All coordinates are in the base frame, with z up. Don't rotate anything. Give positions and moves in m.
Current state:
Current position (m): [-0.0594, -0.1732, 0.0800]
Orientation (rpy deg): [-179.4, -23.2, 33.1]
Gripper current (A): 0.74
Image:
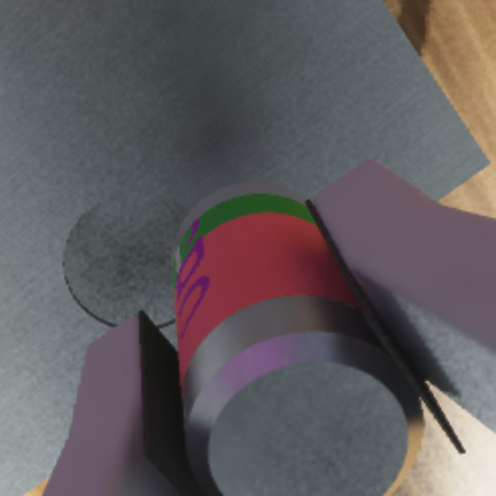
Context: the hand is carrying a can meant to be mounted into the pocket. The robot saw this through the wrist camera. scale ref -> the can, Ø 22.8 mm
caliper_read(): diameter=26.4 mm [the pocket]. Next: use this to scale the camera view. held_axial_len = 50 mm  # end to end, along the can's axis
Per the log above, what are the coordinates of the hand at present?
[-0.0594, -0.1732, 0.0800]

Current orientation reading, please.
[-179.4, -23.2, 33.1]
